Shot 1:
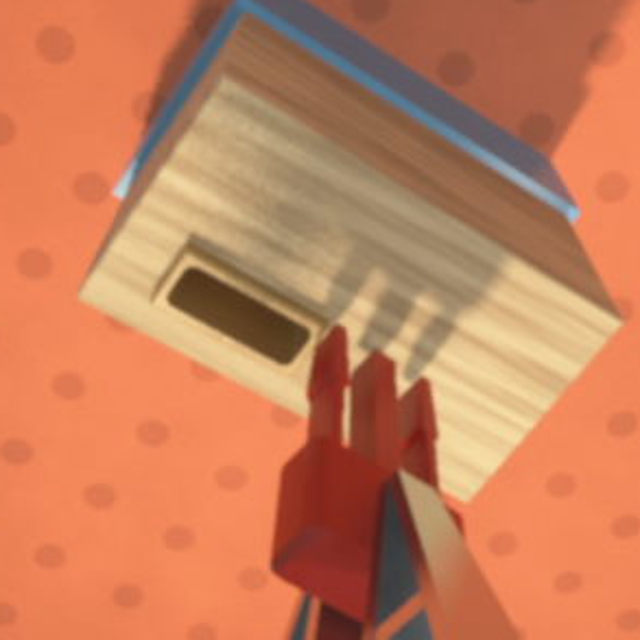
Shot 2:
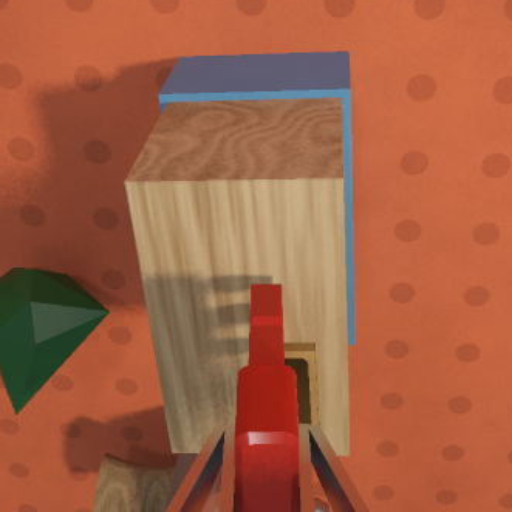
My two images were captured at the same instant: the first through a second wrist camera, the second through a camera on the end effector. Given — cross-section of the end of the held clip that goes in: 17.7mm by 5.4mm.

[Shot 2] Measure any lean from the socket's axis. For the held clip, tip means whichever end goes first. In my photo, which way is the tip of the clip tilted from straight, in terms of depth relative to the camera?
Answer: Away from the camera

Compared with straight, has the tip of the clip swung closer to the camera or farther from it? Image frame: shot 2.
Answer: farther

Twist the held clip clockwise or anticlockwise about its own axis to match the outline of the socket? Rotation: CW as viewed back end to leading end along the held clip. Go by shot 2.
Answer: anticlockwise

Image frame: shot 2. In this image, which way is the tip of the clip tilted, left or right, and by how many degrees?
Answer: Left, 5 degrees

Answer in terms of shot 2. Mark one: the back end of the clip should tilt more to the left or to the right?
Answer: left

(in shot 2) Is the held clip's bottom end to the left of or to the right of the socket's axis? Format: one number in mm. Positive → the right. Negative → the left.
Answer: -6.1

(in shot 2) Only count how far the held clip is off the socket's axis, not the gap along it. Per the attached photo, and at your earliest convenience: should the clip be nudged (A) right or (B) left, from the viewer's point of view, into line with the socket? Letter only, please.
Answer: A

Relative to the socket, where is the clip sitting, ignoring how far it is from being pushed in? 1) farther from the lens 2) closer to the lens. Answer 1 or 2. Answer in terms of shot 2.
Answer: 2
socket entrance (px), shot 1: (239, 317)
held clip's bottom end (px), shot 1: (373, 365)
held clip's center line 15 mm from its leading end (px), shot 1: (373, 446)
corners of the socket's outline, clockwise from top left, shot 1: (189, 262), (315, 332), (287, 369), (161, 301)
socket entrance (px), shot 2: (292, 396)
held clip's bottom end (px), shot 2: (266, 320)
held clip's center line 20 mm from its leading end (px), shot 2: (266, 406)
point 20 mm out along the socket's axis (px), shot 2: (285, 489)
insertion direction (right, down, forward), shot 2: [0.07, -0.44, 0.90]
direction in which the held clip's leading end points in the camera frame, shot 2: [-0.02, -0.42, 0.91]
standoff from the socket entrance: 0.5 mm
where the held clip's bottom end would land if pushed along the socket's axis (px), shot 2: (266, 318)
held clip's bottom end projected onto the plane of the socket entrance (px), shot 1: (372, 362)

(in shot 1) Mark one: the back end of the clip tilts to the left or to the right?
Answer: left

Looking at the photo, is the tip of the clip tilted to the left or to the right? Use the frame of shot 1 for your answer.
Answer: To the right.
